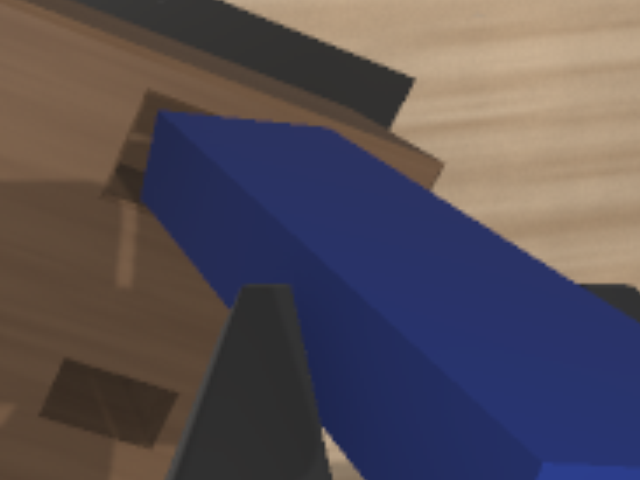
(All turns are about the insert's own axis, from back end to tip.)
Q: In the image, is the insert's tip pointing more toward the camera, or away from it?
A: away

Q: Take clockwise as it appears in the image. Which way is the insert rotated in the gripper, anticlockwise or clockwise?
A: clockwise

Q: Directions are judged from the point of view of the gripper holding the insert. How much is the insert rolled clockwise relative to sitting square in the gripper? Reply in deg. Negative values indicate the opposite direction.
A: 8

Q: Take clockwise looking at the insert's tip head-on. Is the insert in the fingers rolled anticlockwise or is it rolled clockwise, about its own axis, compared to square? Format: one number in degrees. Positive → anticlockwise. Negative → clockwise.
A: 8

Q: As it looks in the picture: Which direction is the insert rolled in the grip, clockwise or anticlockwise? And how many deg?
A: 8 deg clockwise
